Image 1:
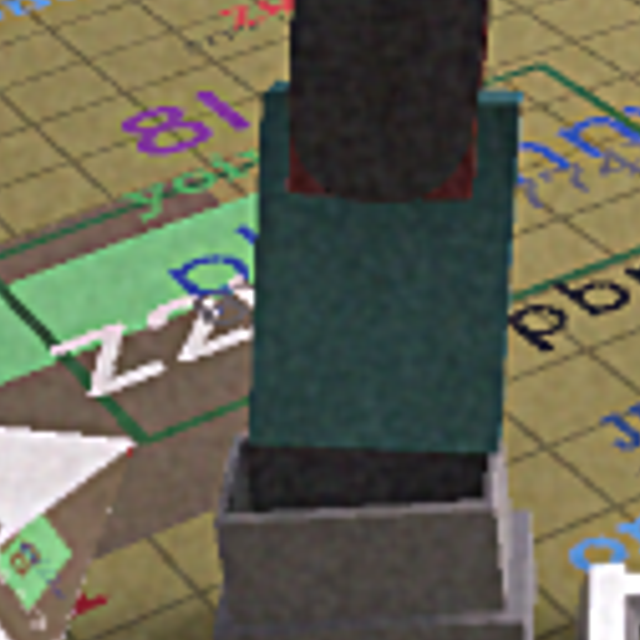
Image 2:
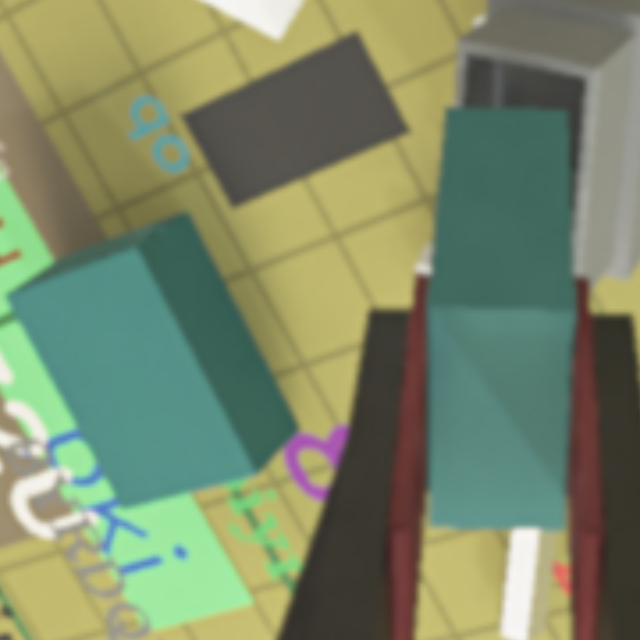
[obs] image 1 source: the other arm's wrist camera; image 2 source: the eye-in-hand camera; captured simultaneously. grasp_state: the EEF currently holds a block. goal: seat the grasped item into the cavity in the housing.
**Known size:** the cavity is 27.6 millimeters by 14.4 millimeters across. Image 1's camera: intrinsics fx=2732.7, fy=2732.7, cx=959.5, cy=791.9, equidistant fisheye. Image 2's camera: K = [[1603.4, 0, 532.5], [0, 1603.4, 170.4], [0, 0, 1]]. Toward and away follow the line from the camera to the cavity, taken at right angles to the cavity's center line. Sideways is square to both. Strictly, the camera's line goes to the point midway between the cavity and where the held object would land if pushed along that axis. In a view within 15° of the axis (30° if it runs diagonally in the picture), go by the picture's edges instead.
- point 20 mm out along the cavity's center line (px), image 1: (338, 309)
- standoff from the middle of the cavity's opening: 3.9 mm
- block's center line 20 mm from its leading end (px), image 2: (501, 316)
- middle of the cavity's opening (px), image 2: (517, 179)
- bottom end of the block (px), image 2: (503, 211)
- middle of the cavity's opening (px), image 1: (359, 468)
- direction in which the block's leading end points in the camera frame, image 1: [-0.09, 0.94, 0.33]
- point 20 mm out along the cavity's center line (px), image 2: (446, 250)
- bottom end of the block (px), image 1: (378, 436)
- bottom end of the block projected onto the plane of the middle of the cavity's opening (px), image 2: (516, 198)
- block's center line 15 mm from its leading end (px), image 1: (384, 298)
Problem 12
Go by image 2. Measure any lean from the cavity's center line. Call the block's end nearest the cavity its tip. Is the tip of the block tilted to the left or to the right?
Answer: The tip is tilted to the left.
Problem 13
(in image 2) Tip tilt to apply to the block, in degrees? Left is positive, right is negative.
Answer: -21°
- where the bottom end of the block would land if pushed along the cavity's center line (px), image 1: (381, 466)
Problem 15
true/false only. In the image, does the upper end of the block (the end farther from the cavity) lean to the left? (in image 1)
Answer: false
